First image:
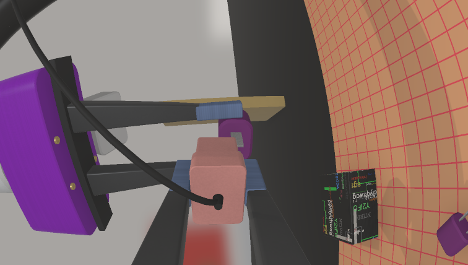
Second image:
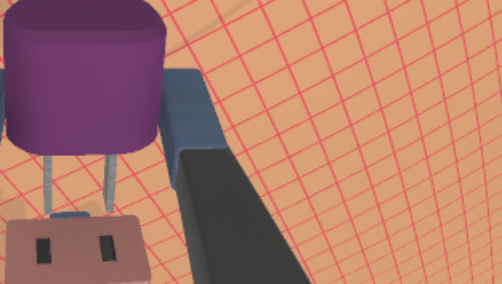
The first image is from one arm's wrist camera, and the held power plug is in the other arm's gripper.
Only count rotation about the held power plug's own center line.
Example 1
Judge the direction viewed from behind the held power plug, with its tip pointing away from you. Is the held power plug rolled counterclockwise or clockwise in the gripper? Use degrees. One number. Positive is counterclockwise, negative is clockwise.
4
